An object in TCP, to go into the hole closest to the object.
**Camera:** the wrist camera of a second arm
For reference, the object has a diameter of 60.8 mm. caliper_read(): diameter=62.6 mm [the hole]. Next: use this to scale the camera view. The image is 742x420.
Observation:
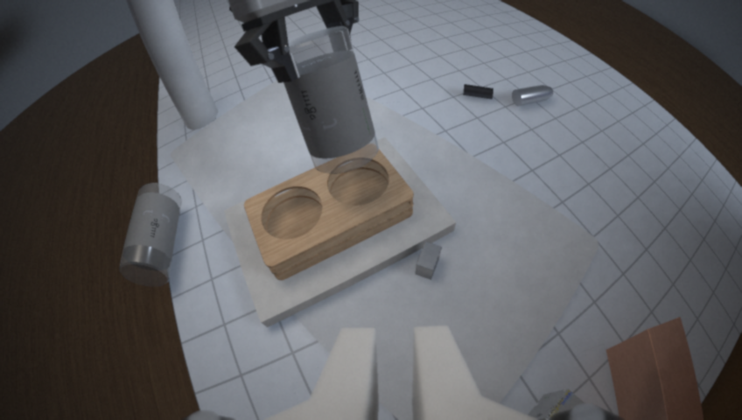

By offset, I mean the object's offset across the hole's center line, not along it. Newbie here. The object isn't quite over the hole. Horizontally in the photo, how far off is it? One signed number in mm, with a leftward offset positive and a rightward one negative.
+6.6 mm
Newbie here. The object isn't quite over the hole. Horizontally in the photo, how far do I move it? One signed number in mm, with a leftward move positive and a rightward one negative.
-6.6 mm
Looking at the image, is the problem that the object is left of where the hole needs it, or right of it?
It's left of it.
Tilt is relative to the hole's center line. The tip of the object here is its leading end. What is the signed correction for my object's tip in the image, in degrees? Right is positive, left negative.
-6.0°
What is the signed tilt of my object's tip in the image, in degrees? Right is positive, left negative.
6.0°
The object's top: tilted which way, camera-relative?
Away from the camera.
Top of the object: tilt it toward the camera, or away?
Toward
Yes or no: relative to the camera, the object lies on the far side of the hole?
No
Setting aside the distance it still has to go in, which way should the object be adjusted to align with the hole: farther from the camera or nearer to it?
Farther
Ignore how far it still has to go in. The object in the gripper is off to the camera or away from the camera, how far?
To the camera, 4.8 mm.
